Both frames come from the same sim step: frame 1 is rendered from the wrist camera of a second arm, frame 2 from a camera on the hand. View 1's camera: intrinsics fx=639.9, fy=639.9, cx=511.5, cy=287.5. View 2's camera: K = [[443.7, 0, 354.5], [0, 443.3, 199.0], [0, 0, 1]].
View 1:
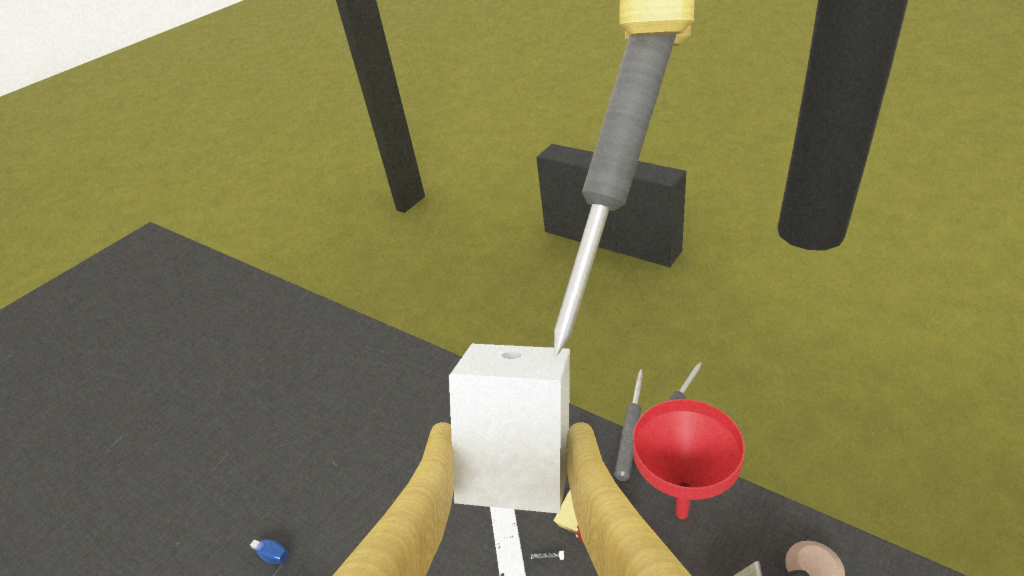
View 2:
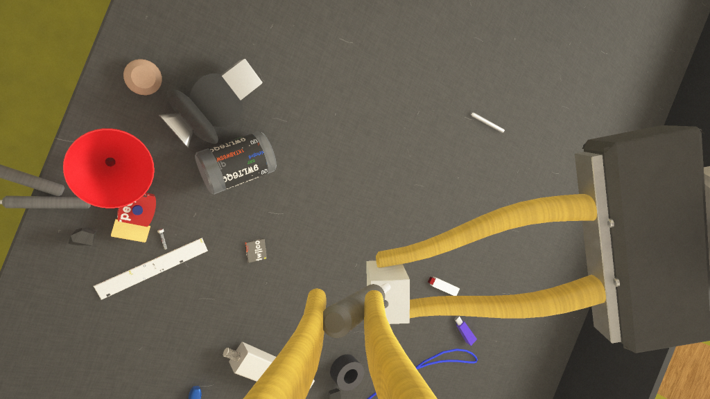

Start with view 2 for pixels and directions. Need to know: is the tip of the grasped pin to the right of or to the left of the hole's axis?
right
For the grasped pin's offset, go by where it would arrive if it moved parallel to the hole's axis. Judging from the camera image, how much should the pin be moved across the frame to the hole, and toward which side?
5 mm toward the left
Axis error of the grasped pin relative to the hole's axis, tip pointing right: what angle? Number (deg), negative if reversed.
+12
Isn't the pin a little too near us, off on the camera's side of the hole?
Yes
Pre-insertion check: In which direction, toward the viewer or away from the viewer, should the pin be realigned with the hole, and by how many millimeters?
Away from the viewer, 10 mm
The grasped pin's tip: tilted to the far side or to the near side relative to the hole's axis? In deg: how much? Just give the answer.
far side, 19 deg
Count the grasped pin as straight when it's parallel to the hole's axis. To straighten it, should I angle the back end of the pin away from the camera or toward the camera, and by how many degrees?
Away from the camera, 19 degrees
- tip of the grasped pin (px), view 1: (554, 357)
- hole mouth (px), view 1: (511, 355)
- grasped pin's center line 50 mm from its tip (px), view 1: (617, 150)
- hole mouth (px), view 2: (384, 304)
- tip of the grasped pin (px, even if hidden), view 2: (388, 285)
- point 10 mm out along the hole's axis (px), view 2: (386, 312)
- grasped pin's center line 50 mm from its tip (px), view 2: (367, 299)
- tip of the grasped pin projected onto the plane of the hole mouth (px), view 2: (388, 285)
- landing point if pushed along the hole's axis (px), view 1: (554, 361)
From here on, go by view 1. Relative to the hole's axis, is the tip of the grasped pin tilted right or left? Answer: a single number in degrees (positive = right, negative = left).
-17
